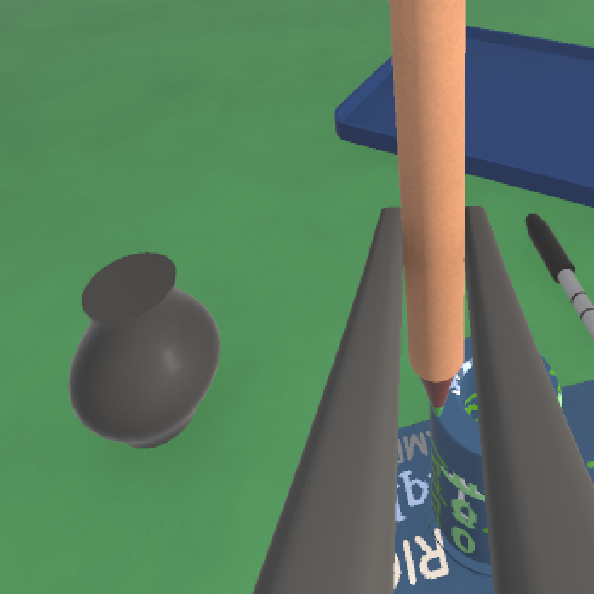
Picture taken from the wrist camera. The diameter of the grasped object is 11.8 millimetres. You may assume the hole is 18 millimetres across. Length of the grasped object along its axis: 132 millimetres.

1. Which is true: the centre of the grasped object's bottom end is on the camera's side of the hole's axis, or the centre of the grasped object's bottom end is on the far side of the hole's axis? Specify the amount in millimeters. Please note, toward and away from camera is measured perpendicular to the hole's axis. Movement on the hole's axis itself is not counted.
camera's side, 14.9 mm

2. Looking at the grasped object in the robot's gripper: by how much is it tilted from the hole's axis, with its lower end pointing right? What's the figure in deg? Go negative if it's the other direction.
0

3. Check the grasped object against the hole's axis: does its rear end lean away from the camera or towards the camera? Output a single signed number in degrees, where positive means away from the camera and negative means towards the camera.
-5

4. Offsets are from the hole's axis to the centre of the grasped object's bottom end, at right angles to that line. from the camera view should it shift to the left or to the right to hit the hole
to the right

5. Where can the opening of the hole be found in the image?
[495, 389]

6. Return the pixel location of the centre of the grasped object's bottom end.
[437, 414]

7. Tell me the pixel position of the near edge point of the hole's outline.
[495, 424]

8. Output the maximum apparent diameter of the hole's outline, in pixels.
73 px

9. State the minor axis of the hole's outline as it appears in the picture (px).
65 px

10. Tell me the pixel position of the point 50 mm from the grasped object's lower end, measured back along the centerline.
[433, 259]

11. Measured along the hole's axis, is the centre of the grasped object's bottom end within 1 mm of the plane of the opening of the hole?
no

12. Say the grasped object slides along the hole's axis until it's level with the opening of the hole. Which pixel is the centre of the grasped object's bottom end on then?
[438, 444]

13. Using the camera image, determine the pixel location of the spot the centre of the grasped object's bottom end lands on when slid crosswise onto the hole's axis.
[496, 359]

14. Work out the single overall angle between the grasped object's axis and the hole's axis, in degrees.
5 degrees
